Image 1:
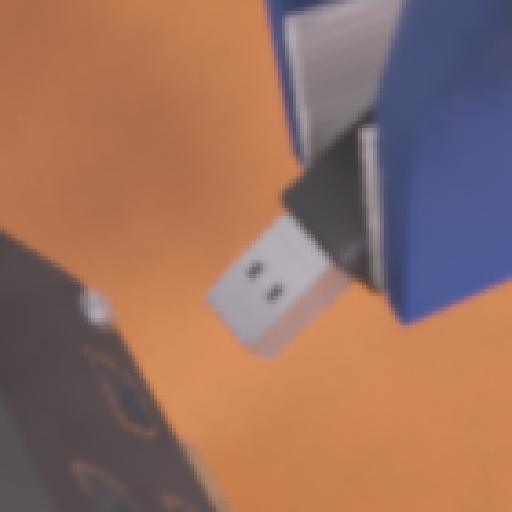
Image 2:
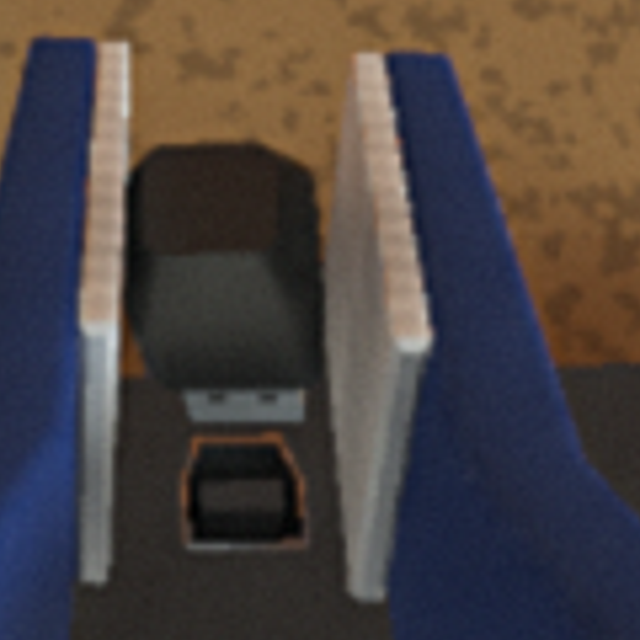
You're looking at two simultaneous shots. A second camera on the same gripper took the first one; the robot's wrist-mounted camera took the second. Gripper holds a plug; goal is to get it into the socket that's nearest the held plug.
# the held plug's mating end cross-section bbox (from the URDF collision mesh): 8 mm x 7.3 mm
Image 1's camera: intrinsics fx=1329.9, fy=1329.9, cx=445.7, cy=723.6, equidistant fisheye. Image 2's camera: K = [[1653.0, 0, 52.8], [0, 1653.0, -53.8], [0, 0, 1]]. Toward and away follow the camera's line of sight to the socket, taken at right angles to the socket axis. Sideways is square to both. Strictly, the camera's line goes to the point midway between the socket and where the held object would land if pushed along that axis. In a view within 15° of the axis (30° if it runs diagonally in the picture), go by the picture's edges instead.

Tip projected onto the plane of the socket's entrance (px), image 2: (236, 441)
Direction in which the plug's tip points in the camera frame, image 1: [-0.72, 0.64, 0.26]
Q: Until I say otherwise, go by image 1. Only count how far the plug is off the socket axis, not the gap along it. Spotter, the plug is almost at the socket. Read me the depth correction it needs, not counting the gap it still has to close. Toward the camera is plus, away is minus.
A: +3.6 mm
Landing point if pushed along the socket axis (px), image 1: (142, 404)
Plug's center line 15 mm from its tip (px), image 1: (349, 227)
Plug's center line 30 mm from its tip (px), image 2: (210, 203)
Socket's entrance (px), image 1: (124, 396)
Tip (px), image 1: (241, 333)
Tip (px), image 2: (248, 373)
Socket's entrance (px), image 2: (242, 491)
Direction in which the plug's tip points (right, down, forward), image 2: [0.17, 0.54, 0.82]
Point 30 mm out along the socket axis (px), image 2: (277, 315)
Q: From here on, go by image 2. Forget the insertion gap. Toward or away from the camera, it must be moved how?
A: Toward the camera
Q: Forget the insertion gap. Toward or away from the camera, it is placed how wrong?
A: Too far away from the camera
